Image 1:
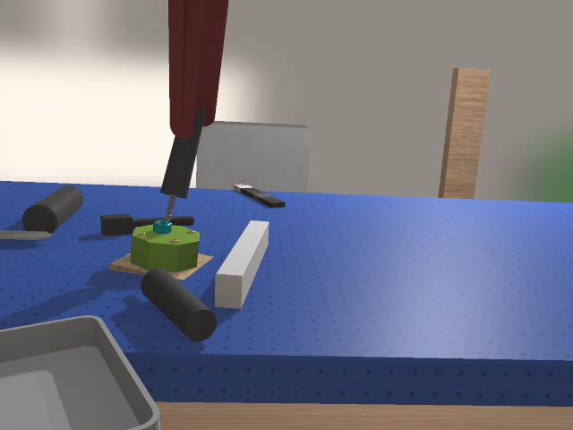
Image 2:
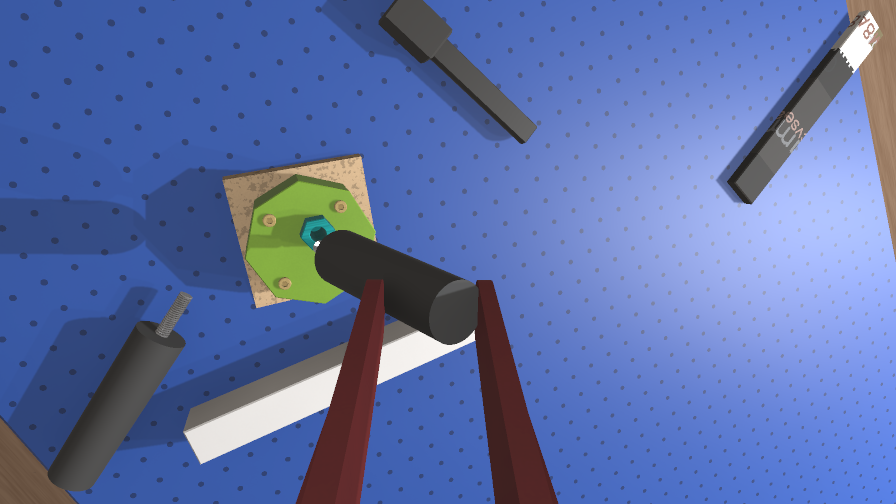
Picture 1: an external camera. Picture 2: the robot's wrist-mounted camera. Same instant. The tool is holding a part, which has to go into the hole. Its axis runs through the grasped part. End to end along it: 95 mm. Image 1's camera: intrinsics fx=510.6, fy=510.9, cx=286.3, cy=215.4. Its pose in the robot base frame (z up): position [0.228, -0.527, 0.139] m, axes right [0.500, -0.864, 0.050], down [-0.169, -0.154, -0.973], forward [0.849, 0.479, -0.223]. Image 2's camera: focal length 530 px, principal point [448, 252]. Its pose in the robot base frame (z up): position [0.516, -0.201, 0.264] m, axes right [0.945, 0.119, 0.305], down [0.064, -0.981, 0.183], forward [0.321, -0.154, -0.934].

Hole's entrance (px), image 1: [162, 222]
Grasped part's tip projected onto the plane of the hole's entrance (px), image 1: [167, 223]
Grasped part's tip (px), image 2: [319, 247]
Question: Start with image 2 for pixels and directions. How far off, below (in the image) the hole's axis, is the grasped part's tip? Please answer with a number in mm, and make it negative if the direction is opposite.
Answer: 4.6
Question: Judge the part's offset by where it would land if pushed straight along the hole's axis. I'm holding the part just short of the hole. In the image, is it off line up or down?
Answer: down
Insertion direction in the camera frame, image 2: [-0.32, -0.26, 0.91]
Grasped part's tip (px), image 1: [167, 219]
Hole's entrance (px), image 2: [318, 234]
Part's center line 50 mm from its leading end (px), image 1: [181, 161]
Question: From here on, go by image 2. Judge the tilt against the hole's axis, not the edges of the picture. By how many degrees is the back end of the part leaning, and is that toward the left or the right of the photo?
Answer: 18.4°, toward the right.
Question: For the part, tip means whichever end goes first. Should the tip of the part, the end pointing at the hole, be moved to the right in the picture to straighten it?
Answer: Yes
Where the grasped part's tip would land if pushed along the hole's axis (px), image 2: [318, 245]
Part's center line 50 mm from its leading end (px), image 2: [378, 274]
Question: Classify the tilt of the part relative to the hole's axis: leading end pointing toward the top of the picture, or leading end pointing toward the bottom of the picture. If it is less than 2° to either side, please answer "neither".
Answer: neither
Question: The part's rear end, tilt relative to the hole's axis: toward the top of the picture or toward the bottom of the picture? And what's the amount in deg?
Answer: Up, 1.1°
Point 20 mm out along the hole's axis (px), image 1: [164, 199]
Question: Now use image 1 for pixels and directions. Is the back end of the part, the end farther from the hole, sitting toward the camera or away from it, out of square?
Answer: Away from it
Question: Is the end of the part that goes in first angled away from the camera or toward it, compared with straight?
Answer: toward
